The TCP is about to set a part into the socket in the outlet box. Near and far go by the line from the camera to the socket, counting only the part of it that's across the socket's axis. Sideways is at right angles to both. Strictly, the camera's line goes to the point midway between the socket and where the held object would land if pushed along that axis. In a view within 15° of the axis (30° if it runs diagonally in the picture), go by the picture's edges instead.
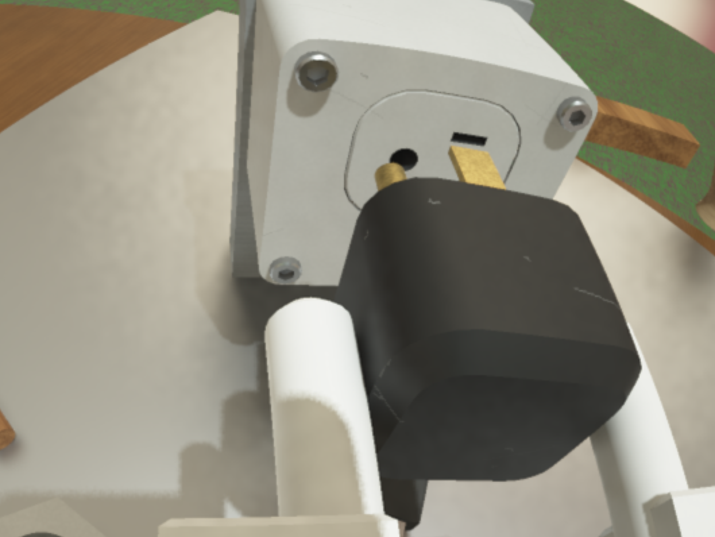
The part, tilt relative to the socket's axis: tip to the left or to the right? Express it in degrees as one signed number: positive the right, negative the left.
2.9

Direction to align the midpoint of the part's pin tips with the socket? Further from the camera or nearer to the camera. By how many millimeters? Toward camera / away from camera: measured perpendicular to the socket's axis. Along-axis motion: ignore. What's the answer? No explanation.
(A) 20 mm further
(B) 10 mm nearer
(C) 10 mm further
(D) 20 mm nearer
C

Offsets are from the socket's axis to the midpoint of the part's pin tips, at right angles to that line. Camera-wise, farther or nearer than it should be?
Nearer

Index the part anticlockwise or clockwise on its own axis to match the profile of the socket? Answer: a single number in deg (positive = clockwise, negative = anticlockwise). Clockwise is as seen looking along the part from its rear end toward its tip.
0.0

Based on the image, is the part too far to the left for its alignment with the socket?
Yes

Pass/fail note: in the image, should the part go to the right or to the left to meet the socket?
To the right
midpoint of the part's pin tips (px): (425, 178)
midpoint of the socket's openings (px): (433, 163)
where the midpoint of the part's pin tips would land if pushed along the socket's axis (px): (402, 130)
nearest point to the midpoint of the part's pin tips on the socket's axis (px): (456, 212)
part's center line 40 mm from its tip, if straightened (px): (507, 408)
